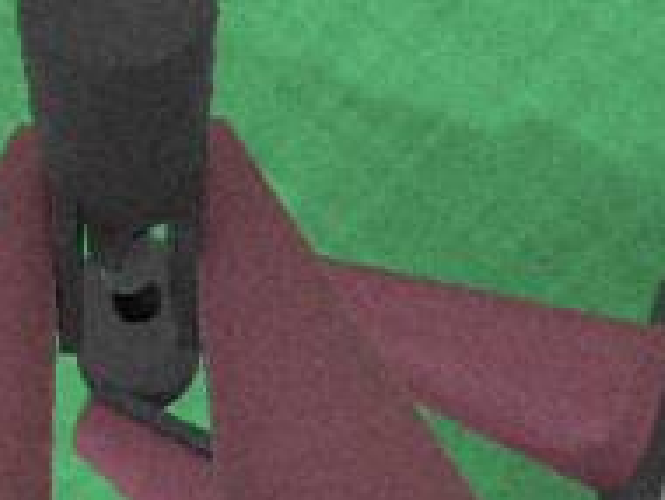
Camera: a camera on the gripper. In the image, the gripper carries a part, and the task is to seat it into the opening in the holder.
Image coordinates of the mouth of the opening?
(137, 298)
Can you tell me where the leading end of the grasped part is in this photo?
(126, 269)
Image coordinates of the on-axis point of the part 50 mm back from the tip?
(119, 71)
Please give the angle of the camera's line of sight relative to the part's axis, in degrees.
22 degrees
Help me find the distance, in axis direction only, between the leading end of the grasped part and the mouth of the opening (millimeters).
13.2 mm
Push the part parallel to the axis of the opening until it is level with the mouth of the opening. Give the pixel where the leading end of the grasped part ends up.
(127, 307)
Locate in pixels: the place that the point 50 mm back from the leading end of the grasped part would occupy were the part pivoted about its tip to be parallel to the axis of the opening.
(119, 71)
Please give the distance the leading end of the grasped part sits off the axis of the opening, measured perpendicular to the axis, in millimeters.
1.8 mm
